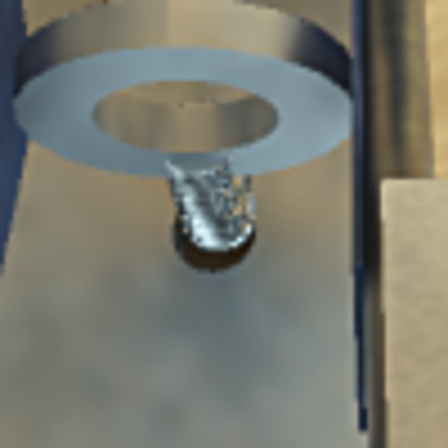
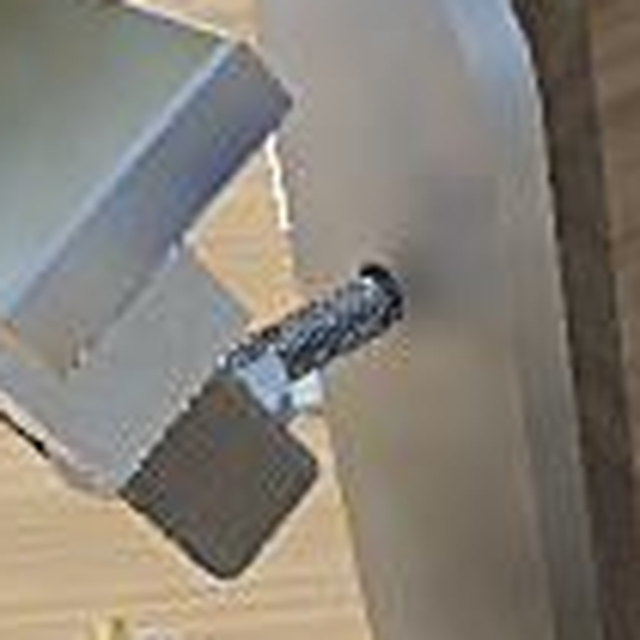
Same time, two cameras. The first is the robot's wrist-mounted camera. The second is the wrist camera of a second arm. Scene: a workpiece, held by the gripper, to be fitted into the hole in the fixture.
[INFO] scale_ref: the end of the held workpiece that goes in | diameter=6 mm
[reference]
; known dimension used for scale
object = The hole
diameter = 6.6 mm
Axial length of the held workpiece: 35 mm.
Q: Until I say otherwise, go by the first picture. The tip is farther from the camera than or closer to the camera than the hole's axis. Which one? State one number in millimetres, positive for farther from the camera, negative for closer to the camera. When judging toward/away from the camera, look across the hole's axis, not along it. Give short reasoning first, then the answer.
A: The first picture: tip at [219, 215], hole at [213, 232]
The second picture: tip at [374, 304], hole at [381, 293]
Let g be the gap along the axis, d the offset away from the first picture's camera, and s the offset to the right in the first picture
s ≈ 0.7 mm
In the first picture it looks 1.2 mm out along the axis: 0.34 g + 0.94 d - 0.01 s = 1.2
In the second picture it looks 1.0 mm out along the axis: 0.87 g + 0.15 d + 0.47 s = 1.0
Solving: g = 0.6 mm, d = 1.1 mm
Final answer: 1.1
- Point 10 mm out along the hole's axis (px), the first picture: [201, 187]
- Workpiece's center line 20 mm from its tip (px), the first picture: [193, 117]
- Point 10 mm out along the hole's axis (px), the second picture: [297, 336]
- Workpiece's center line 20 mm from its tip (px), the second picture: [203, 395]
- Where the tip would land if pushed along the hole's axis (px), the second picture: [380, 302]
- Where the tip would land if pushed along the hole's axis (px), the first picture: [219, 218]
